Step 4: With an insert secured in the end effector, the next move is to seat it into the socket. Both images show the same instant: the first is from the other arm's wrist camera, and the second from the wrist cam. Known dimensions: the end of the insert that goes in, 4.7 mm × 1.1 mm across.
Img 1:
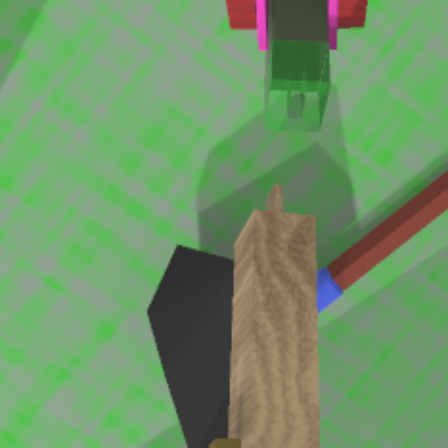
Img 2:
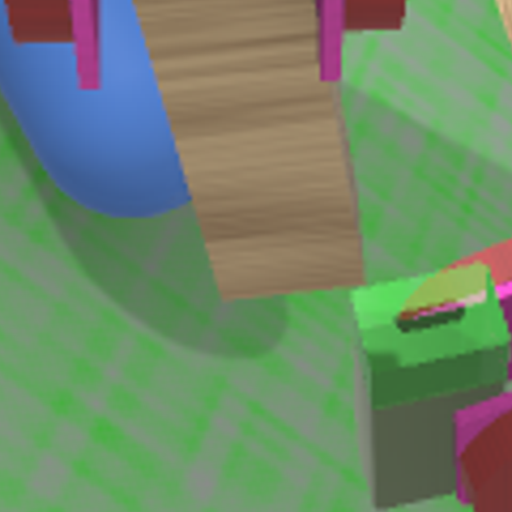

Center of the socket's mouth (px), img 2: [430, 316]
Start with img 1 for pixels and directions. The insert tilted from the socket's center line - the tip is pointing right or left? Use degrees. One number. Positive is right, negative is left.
0
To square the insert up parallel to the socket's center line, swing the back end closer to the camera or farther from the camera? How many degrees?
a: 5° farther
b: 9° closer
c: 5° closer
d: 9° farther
c
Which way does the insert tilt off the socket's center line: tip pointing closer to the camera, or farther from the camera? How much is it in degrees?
Closer, 5°
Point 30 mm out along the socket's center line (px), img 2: [436, 80]
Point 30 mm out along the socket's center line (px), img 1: [300, 360]
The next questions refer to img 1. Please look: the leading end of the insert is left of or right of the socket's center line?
Left
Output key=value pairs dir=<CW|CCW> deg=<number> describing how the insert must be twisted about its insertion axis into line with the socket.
dir=CCW deg=9
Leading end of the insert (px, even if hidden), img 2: [299, 280]
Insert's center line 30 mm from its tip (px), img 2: [242, 38]
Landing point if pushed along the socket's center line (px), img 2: [302, 323]
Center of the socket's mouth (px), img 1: [296, 106]
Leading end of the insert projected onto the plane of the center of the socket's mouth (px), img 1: [274, 148]
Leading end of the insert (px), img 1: [274, 191]
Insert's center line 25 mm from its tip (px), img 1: [272, 411]
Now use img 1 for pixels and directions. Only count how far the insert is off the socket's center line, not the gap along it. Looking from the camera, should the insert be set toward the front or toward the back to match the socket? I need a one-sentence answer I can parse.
It should be set toward the front.
